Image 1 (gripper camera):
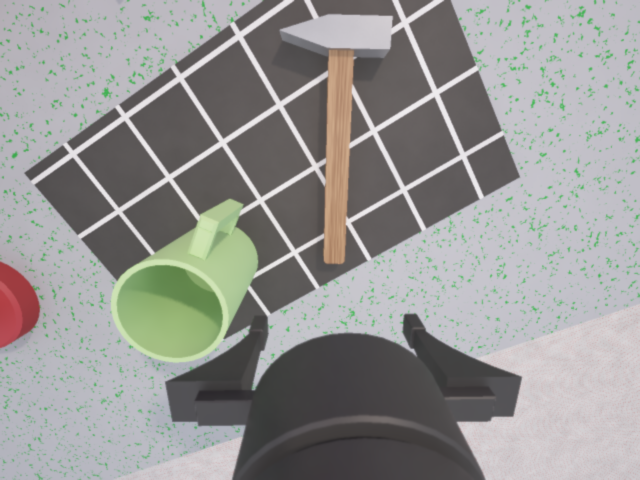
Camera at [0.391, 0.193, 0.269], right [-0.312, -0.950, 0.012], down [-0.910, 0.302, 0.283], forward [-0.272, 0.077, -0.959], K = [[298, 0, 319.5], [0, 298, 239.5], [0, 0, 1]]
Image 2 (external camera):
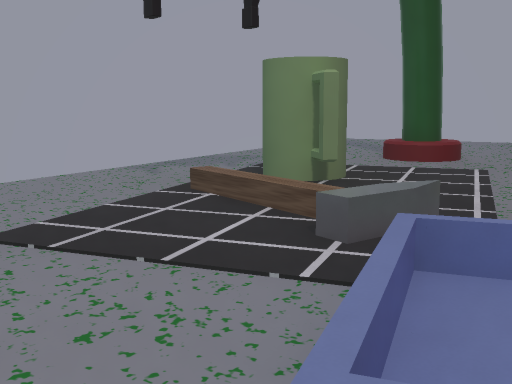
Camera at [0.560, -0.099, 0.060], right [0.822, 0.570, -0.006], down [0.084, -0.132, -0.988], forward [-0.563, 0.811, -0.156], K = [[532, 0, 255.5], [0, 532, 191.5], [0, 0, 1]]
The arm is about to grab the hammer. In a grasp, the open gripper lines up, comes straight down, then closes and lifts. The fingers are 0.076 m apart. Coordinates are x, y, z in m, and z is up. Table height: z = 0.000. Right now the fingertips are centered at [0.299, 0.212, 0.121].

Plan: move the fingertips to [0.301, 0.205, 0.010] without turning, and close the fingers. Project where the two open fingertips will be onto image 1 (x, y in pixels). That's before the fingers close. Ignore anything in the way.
[293, 253] and [375, 252]

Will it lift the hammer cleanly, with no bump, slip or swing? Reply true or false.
false
